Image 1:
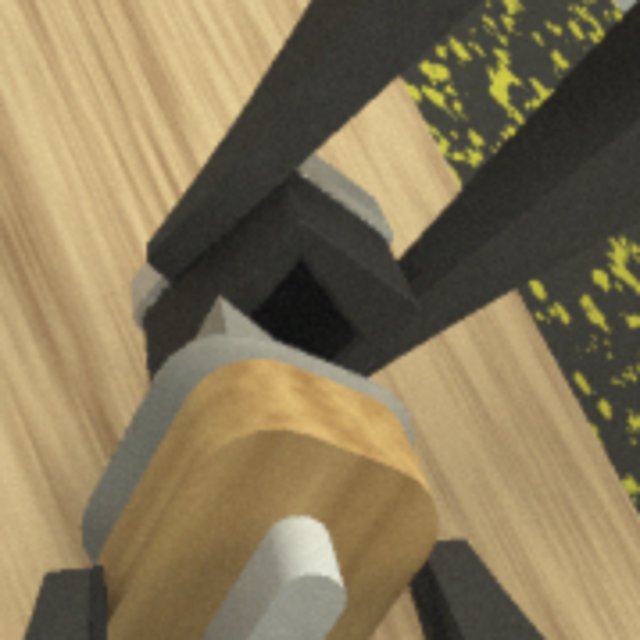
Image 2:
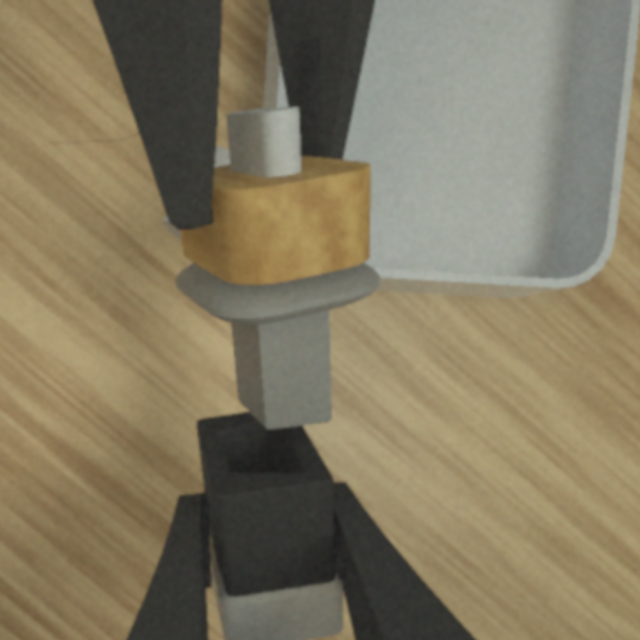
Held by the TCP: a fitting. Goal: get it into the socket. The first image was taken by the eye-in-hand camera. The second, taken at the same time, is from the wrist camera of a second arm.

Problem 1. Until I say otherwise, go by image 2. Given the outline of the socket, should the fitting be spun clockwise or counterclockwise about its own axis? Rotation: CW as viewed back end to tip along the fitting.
Clockwise

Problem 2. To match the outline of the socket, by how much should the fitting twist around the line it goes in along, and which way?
Clockwise, 12.0°.

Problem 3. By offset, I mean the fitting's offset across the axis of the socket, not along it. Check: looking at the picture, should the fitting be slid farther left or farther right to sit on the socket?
Farther left

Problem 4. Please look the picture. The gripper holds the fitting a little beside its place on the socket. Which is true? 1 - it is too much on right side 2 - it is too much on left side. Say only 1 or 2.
1

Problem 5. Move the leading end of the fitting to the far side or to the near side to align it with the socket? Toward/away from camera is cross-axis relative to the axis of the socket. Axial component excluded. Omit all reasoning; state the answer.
Near side

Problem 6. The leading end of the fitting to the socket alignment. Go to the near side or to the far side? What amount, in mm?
Near side, 7.6 mm

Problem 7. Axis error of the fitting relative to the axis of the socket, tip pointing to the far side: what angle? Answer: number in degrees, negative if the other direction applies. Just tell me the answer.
0.0
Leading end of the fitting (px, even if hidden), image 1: (221, 377)
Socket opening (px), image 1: (282, 352)
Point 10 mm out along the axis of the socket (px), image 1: (291, 386)
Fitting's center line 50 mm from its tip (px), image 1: (265, 596)
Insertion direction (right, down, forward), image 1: [0.00, -0.51, 0.86]
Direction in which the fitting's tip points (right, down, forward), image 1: [0.00, -0.51, 0.86]
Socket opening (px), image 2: (257, 445)
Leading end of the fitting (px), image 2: (278, 408)
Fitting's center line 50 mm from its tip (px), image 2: (263, 167)
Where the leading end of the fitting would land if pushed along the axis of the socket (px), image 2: (280, 427)
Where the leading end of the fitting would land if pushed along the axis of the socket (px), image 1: (218, 362)
